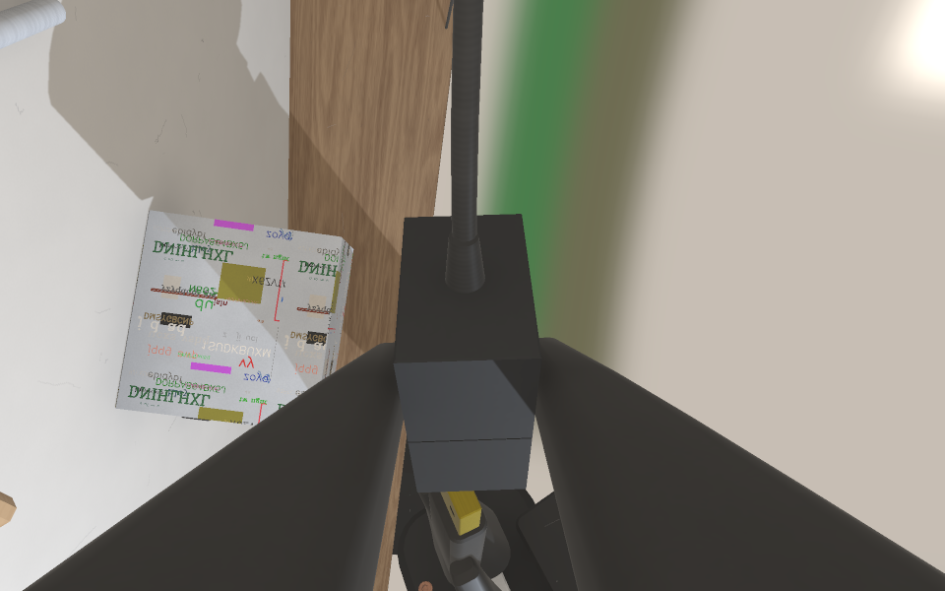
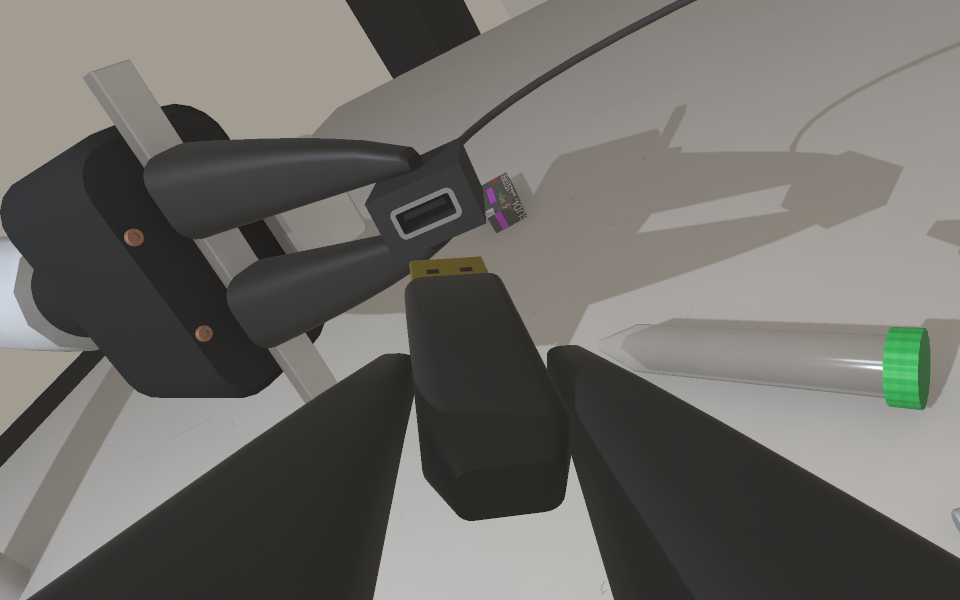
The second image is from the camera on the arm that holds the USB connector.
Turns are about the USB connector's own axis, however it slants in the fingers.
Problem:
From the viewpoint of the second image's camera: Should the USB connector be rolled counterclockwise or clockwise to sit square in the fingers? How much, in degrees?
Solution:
Counterclockwise, 2°
